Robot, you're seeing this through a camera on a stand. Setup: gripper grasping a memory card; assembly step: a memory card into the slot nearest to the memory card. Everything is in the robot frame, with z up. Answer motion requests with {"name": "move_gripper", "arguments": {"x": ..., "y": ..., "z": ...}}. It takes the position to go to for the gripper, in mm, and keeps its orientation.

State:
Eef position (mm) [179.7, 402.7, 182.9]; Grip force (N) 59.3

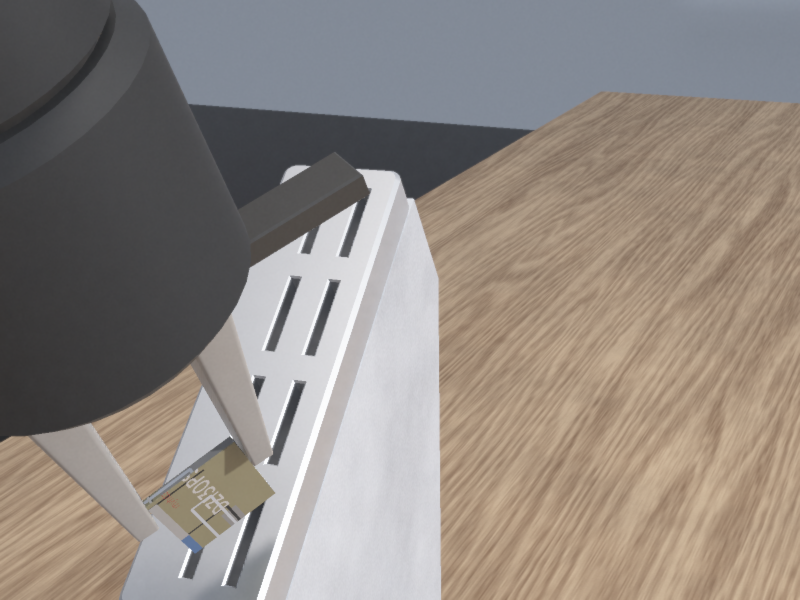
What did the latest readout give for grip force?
59.3 N

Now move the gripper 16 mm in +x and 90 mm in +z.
{"name": "move_gripper", "arguments": {"x": 195.7, "y": 402.7, "z": 272.9}}
